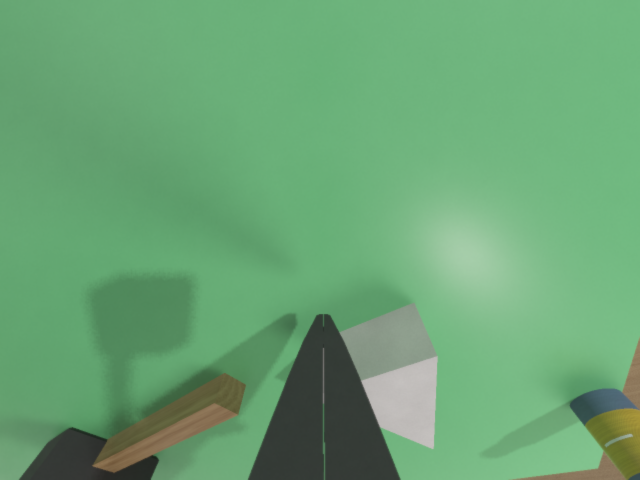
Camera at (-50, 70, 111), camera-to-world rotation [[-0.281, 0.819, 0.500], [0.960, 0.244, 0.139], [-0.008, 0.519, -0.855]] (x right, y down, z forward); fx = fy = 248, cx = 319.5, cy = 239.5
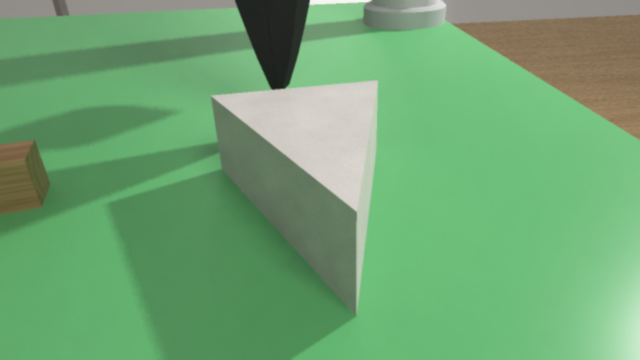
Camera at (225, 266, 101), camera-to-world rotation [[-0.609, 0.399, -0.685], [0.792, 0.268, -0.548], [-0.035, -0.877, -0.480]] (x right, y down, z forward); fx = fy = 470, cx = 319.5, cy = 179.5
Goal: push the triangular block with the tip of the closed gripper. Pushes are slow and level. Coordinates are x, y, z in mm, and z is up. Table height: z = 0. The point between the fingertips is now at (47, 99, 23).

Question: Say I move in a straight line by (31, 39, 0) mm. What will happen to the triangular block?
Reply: It slides along with almost no turn.
